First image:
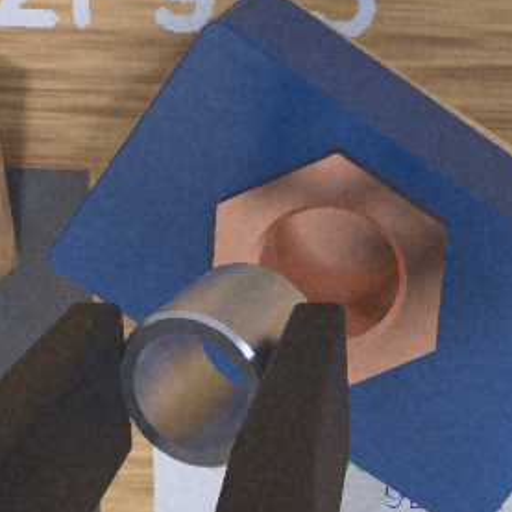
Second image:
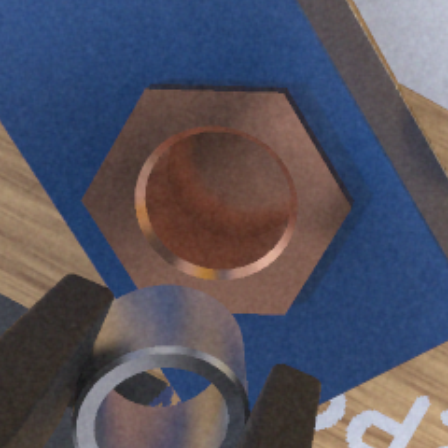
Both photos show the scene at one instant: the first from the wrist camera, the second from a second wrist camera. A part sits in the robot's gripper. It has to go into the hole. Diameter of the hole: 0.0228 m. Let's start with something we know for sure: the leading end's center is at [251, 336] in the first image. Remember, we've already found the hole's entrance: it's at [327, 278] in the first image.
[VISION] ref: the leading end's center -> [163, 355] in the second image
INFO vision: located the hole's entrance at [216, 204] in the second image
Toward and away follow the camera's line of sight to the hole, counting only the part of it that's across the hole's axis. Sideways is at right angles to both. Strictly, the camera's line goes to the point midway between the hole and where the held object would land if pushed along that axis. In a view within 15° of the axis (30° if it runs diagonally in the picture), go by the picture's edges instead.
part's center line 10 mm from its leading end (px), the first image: [211, 372]
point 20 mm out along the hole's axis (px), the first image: [303, 335]
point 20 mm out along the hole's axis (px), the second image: [184, 254]
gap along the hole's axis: 34.5 mm
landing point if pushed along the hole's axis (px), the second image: [221, 252]
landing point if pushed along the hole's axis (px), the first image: [301, 236]
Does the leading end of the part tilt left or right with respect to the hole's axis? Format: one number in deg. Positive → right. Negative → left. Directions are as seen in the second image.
-15.0
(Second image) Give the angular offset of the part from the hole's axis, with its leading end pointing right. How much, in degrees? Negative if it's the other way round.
-15.0
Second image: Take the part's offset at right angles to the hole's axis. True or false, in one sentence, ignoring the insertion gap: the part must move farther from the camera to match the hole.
False, it must not move farther from the camera.
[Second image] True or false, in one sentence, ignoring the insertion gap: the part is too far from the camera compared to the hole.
True, it is too far from the camera.
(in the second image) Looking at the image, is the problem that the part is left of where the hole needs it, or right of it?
It's right of it.
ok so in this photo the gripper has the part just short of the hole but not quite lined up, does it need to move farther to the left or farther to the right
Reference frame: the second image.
farther to the left
